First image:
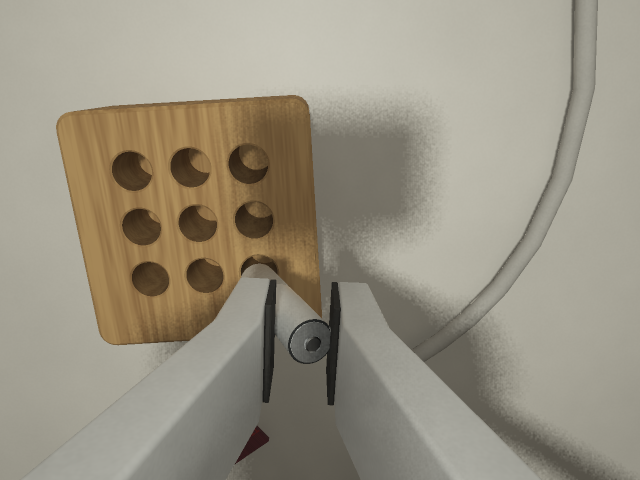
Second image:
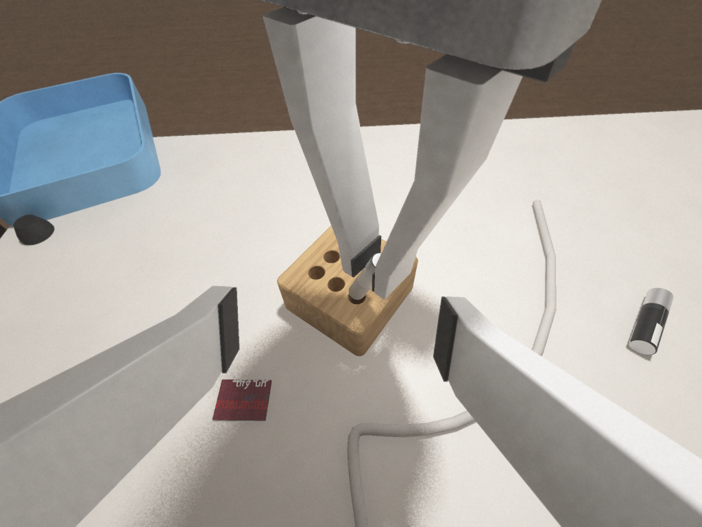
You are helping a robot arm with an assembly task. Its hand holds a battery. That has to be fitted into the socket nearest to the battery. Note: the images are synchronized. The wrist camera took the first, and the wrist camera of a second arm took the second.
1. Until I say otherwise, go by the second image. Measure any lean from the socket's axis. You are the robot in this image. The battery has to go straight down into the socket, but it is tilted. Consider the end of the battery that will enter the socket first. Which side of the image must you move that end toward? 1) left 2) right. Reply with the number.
2
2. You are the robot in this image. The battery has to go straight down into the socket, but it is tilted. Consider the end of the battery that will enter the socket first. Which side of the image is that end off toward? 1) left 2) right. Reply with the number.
1
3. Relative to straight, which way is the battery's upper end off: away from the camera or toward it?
Its upper end is off toward the camera.
